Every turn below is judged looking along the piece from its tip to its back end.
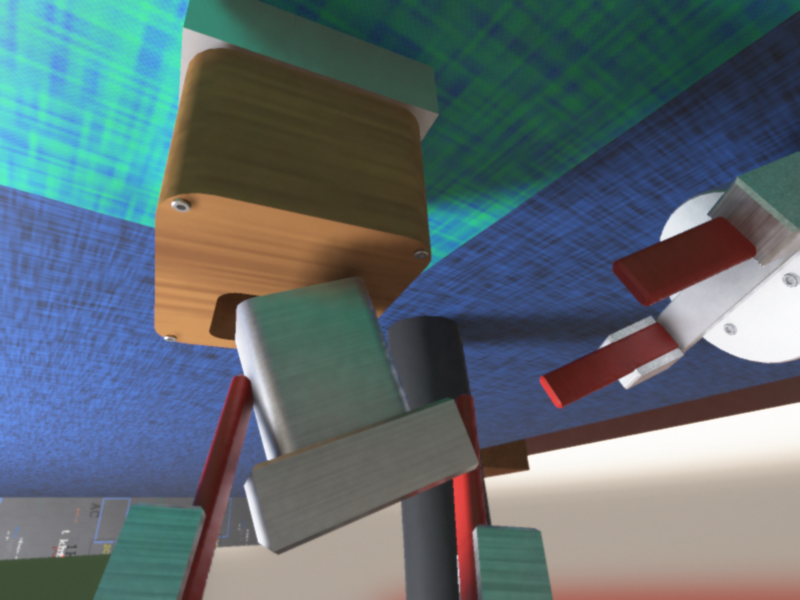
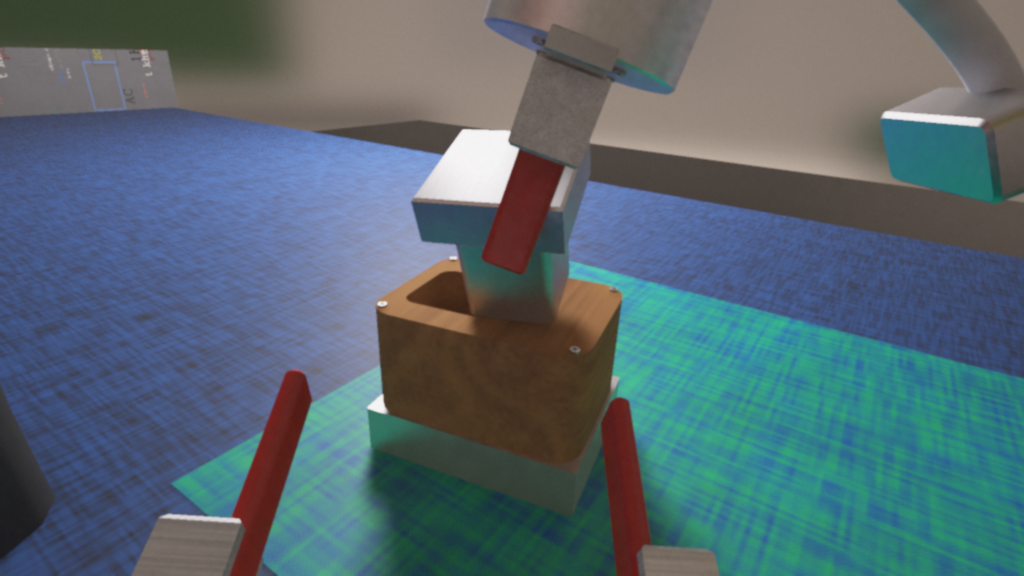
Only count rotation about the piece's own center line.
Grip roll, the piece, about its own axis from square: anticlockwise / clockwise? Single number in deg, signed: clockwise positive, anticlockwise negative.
-13.0
